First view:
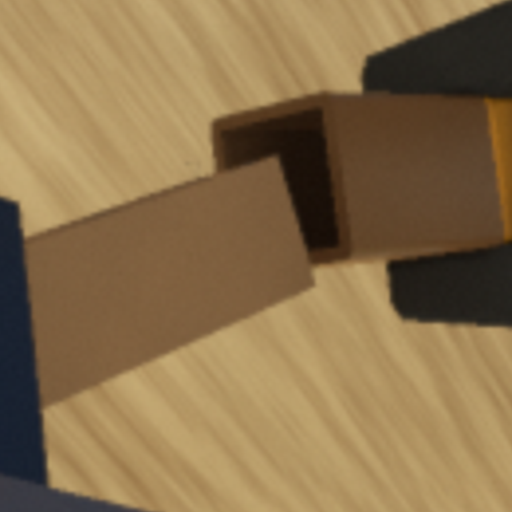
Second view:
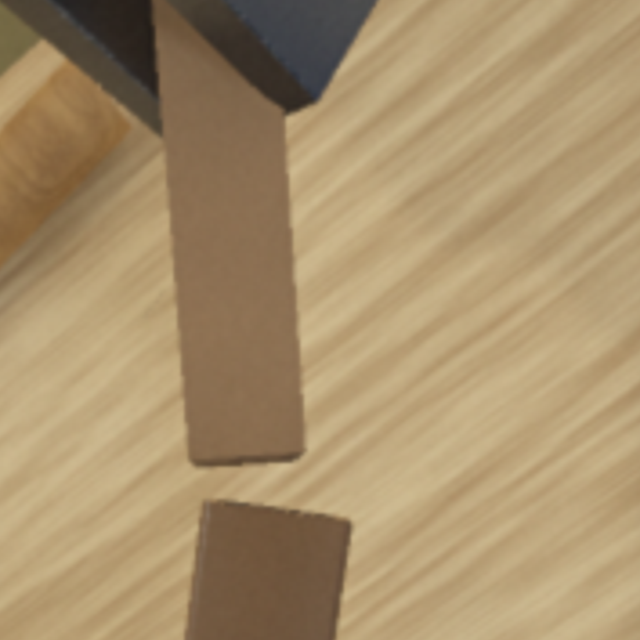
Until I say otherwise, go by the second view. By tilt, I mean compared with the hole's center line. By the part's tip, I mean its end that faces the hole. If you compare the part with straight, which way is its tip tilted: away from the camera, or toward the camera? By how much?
Toward the camera, 1.8 degrees

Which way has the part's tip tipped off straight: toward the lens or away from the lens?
Toward the lens, by 1.8°.

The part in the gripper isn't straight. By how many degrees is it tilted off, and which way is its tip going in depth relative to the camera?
1.8°, tip toward the camera

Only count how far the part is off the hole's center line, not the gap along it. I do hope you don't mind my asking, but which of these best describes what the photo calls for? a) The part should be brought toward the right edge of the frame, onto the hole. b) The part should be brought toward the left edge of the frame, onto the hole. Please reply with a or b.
a

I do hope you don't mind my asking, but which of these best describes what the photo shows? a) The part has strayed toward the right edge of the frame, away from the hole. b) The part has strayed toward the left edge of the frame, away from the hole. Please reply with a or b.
b

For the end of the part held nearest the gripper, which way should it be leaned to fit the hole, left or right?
right

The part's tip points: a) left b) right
b

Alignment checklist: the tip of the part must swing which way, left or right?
left
